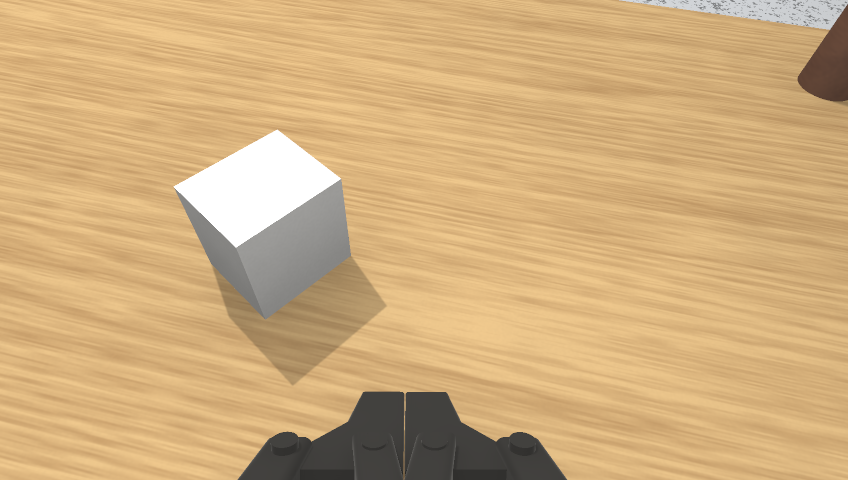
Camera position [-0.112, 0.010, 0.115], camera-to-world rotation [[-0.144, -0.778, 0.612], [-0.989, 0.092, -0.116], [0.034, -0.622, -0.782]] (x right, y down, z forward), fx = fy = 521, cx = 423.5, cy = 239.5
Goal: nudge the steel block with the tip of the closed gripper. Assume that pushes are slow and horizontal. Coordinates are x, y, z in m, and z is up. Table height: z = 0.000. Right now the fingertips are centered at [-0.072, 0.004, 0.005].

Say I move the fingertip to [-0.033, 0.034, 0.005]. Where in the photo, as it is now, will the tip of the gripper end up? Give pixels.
[269, 277]

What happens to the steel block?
It slides, and turns clockwise by about 35° (seen from above).

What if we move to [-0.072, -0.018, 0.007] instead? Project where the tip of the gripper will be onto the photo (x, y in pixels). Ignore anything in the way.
[508, 395]

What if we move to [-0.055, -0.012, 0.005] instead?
[465, 332]

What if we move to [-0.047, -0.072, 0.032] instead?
[736, 210]

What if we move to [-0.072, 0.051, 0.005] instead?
[178, 442]

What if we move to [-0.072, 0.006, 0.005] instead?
[398, 413]

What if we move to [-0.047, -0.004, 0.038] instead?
[433, 219]
